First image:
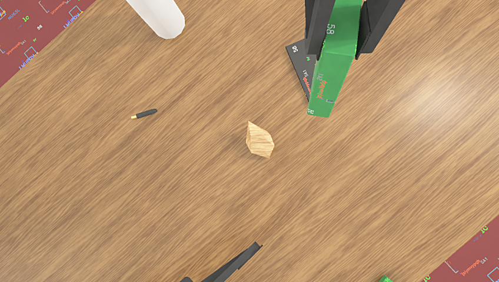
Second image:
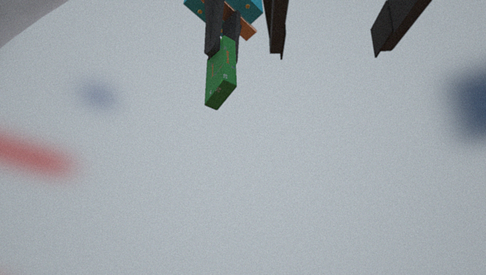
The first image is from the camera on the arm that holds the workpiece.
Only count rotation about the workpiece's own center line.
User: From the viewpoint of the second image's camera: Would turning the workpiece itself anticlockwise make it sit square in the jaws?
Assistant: No
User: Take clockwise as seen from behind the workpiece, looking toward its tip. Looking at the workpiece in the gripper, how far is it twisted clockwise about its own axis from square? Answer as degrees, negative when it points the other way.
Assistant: +12
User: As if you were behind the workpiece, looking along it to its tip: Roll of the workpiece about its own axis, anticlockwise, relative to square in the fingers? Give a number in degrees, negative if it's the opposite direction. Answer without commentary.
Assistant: -12
